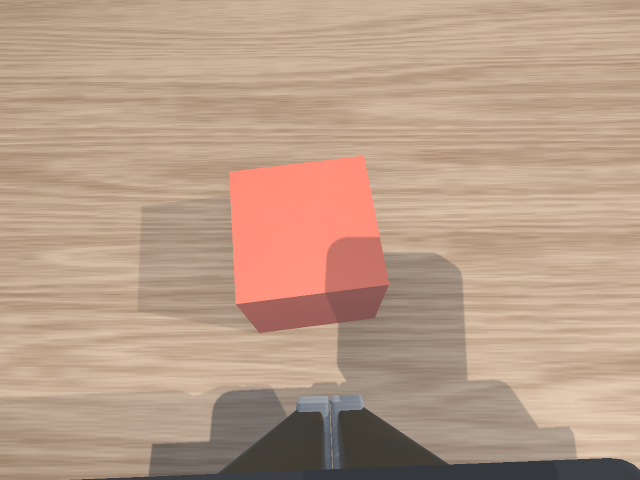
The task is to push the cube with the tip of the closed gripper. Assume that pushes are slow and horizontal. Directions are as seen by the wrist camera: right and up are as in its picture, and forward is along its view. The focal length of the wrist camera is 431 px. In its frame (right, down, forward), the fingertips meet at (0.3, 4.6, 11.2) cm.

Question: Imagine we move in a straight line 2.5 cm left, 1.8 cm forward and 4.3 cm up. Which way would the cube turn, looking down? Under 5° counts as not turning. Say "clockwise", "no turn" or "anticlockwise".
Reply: clockwise

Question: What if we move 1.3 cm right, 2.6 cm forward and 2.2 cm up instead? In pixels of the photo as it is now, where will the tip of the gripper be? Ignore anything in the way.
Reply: (368, 315)
